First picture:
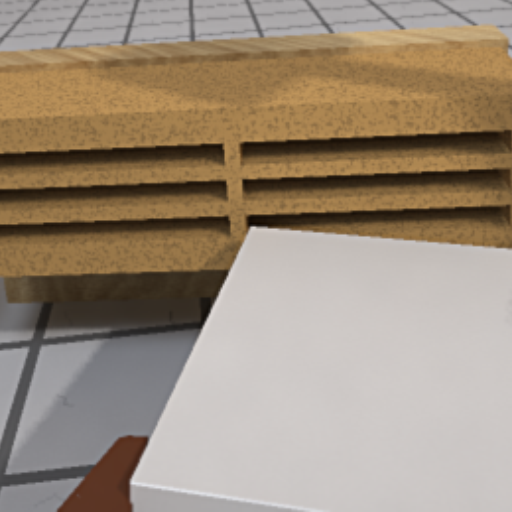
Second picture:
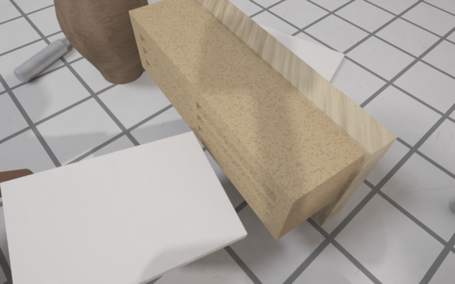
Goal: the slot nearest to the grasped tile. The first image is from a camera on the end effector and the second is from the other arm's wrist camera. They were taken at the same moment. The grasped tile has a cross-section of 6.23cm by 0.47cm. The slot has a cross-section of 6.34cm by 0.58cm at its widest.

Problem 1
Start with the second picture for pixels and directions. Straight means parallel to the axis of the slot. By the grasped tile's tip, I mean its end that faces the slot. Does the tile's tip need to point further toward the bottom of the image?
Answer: No

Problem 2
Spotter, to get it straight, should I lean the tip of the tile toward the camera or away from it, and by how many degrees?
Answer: Toward the camera, 5.3°

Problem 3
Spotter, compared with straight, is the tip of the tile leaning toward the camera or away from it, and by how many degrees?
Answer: Away from the camera, 5.3°

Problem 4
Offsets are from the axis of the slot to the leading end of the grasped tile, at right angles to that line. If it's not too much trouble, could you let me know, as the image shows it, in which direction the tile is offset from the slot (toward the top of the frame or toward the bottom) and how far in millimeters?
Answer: Toward the bottom of the frame, 2 mm

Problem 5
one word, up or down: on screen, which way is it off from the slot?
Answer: down

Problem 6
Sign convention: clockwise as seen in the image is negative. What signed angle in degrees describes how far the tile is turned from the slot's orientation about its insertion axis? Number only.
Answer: -4.3

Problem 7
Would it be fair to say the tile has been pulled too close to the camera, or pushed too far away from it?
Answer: pushed

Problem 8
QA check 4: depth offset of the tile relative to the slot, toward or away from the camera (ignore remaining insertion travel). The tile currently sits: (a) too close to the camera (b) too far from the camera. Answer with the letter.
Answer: b
